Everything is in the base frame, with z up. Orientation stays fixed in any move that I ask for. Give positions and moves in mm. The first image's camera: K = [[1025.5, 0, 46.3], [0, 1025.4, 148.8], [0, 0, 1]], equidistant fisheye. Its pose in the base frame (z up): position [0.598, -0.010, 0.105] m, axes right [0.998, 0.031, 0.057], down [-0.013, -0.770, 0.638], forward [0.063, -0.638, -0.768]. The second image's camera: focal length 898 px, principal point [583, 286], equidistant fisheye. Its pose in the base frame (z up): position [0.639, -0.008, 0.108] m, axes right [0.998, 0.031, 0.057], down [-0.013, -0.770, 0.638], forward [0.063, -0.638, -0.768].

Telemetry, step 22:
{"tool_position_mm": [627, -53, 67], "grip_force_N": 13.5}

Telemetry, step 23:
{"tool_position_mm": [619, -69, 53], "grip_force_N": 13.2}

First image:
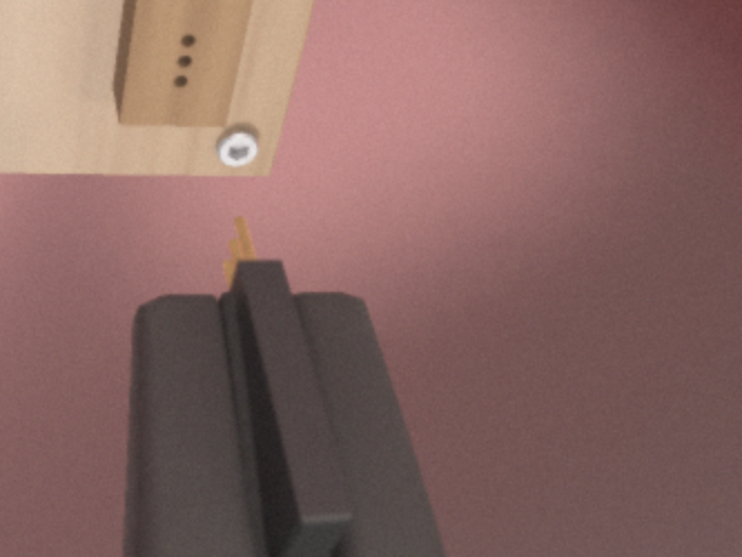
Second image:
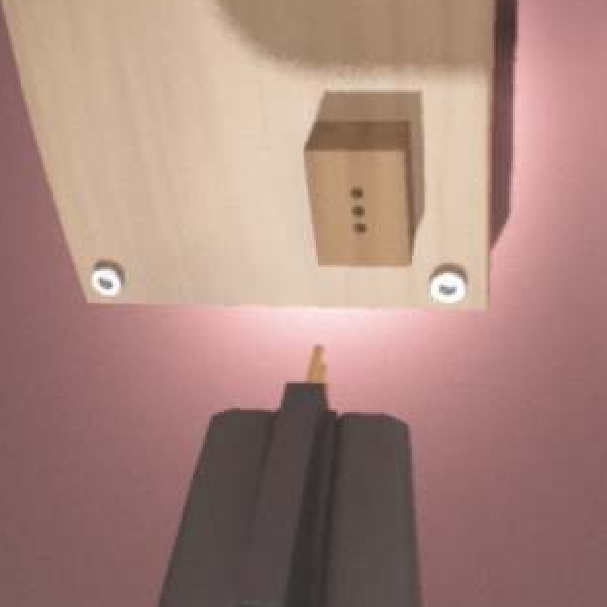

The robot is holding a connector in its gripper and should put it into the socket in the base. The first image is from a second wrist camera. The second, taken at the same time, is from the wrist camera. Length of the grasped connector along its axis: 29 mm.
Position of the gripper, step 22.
[627, -53, 67]
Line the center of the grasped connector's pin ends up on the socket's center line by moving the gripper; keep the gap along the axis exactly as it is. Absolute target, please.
[619, -69, 53]
